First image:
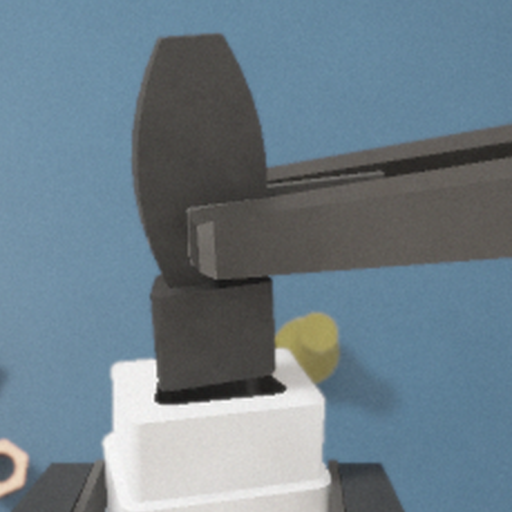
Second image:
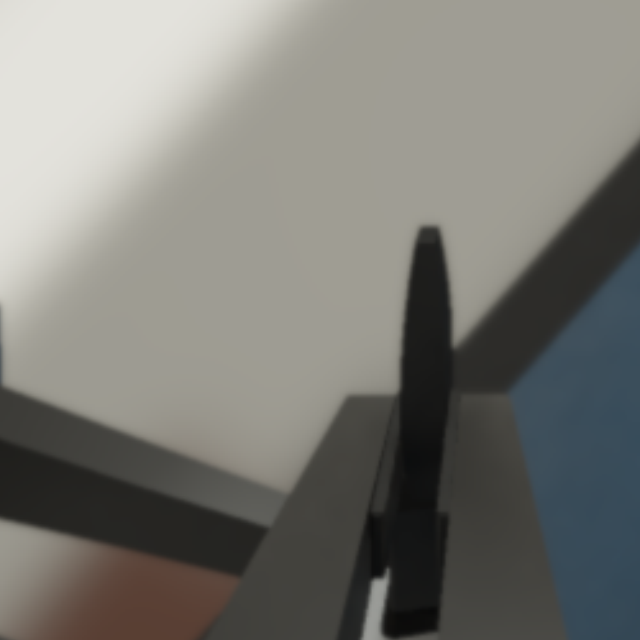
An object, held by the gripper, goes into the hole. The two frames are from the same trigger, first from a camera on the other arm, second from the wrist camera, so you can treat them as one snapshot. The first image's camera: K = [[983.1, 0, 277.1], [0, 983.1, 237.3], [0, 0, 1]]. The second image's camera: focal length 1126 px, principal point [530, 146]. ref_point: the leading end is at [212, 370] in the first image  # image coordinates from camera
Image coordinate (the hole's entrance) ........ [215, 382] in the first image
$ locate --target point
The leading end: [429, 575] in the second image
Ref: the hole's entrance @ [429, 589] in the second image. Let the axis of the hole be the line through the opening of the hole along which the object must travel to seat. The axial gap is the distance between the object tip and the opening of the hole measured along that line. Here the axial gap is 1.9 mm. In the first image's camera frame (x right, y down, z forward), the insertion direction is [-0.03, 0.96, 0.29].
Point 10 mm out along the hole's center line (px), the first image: [216, 315]
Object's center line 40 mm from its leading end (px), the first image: [193, 81]
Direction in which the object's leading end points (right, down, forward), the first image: [0.04, 0.95, 0.30]
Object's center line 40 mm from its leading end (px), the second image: [427, 279]
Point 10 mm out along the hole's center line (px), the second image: [426, 522]
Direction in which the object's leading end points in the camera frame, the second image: [-0.01, 0.98, 0.21]
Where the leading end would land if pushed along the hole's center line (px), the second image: [429, 587]
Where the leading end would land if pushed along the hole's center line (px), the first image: [212, 383]
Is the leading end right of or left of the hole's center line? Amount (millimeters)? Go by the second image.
Right, 0.1 mm
